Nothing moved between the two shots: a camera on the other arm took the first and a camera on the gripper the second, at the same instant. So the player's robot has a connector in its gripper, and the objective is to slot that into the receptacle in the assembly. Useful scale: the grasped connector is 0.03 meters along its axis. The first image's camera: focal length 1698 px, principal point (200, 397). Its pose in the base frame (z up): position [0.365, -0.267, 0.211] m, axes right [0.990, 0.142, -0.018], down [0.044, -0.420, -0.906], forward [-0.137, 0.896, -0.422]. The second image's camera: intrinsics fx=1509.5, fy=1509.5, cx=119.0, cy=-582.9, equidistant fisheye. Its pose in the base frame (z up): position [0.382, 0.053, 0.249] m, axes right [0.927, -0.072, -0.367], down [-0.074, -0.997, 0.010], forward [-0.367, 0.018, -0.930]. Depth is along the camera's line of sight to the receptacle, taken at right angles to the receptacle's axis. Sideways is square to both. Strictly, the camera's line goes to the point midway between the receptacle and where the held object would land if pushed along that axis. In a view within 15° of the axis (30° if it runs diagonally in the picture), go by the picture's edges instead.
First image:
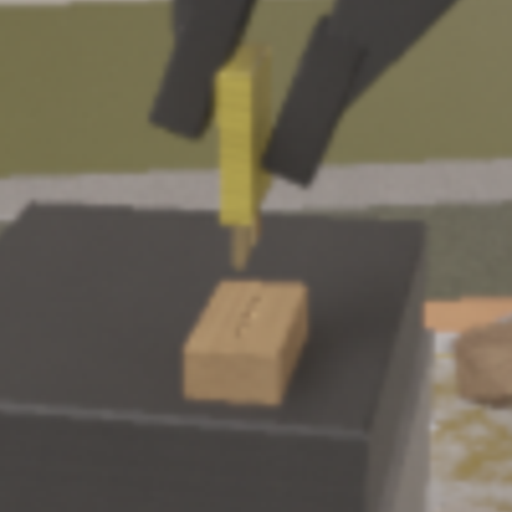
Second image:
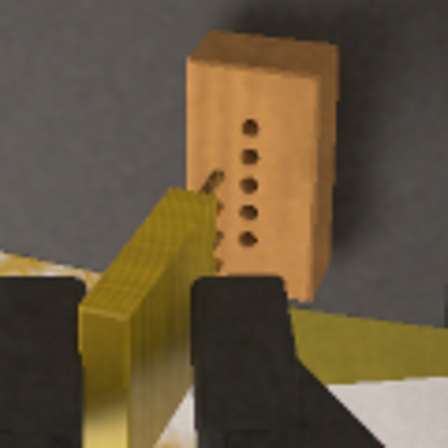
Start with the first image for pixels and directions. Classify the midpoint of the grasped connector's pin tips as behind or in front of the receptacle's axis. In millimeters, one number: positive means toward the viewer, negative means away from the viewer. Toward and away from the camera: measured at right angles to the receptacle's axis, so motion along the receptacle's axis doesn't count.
0.2

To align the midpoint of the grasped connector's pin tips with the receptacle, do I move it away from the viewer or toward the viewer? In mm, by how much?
Away, 0.2 mm
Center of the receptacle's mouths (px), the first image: (248, 314)
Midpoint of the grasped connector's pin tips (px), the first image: (247, 251)
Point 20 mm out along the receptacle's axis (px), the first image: (247, 190)
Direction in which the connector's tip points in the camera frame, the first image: [0.02, 0.91, 0.42]
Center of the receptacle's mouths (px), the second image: (249, 185)
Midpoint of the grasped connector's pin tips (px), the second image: (217, 234)
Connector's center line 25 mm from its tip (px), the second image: (124, 370)
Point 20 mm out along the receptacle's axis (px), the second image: (186, 281)
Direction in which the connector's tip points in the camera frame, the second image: [0.37, -0.01, 0.93]
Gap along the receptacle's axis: 10.5 mm
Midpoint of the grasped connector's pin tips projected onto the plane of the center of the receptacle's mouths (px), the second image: (248, 186)
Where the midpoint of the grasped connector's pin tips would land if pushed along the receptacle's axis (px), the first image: (248, 315)
